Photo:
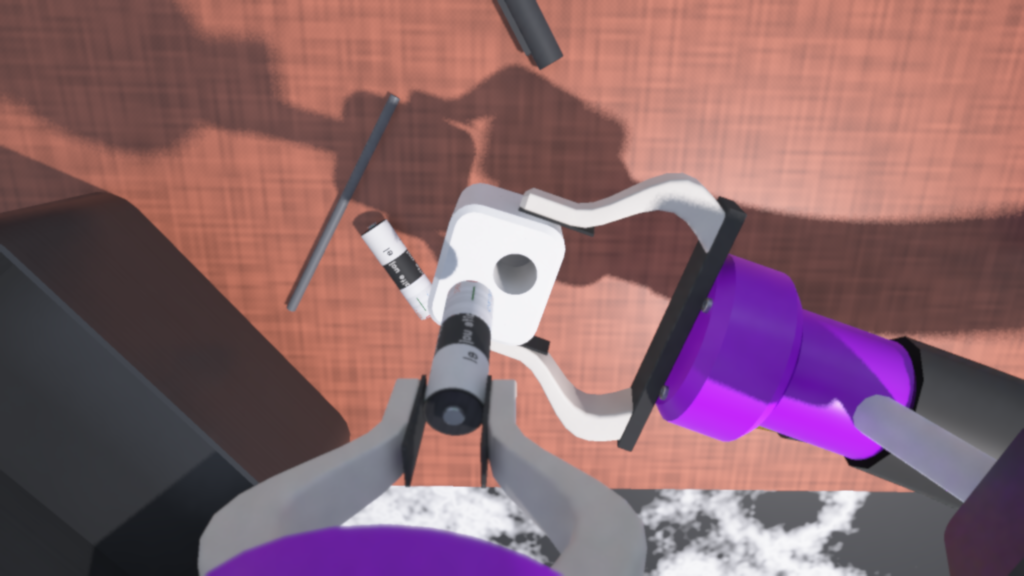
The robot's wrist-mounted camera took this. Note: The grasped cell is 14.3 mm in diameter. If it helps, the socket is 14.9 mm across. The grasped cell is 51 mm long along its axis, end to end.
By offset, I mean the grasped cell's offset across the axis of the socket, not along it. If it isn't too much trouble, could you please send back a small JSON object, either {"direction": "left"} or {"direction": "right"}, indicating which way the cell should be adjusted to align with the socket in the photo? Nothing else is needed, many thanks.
{"direction": "right"}
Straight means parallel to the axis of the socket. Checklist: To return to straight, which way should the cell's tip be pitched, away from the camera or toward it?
The tip should be pitched 6.6° away from the camera.
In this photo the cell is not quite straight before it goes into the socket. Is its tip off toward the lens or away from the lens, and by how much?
Toward the lens, 6.6°
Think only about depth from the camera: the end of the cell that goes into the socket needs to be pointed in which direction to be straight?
Away from the camera
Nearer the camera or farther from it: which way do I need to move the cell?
Nearer the camera.
